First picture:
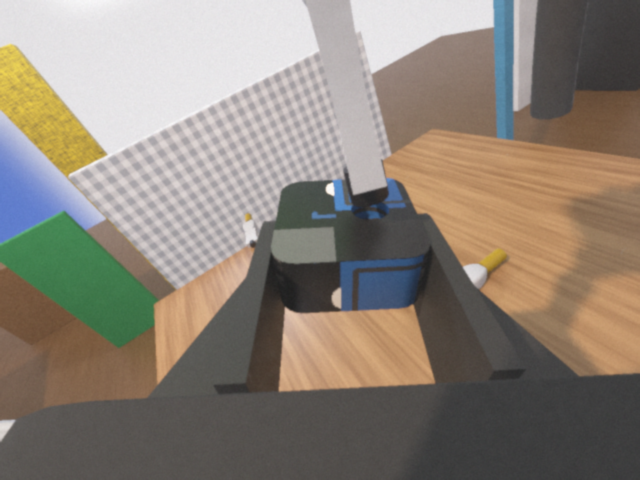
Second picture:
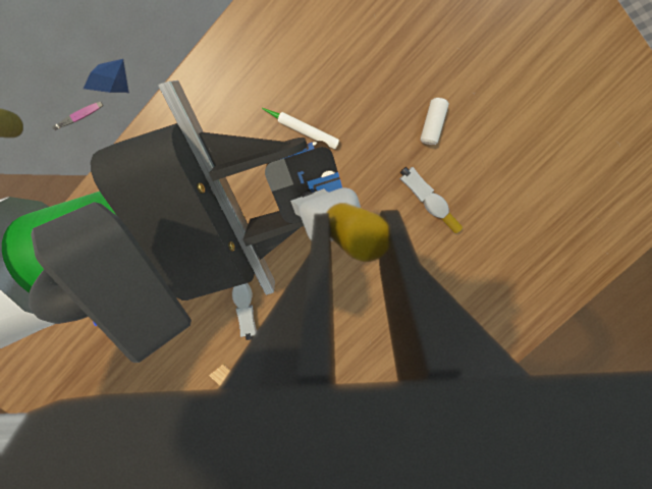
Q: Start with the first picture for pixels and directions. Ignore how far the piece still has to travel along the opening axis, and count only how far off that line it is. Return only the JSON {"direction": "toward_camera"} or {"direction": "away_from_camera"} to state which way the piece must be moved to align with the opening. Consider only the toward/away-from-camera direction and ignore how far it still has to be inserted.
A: {"direction": "away_from_camera"}
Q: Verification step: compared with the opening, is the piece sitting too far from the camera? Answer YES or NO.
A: NO
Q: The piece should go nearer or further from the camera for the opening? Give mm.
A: Further, 2.1 mm.
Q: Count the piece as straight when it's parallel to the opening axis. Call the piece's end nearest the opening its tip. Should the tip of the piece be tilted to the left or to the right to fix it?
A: The tip should be tilted to the left.
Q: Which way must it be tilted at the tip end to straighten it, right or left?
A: left
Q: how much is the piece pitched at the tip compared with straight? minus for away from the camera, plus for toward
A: +8°
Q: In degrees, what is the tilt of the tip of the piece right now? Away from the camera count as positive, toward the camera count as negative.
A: -8°
